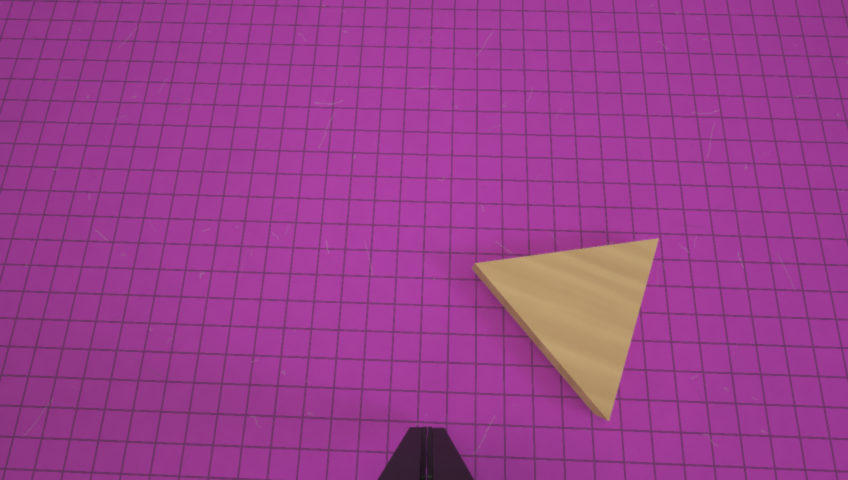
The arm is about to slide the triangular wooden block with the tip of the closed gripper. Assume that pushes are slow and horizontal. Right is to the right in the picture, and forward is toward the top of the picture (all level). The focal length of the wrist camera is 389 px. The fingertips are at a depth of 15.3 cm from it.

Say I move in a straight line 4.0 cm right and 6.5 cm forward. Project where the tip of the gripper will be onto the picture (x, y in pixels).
(521, 268)

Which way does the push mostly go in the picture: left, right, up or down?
up

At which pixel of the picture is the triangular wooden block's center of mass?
(574, 305)

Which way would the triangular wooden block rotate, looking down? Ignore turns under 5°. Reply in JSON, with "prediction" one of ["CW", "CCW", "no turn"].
{"prediction": "CW"}

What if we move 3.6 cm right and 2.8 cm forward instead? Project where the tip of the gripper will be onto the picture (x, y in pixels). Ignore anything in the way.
(516, 358)

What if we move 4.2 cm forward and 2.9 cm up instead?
(426, 322)
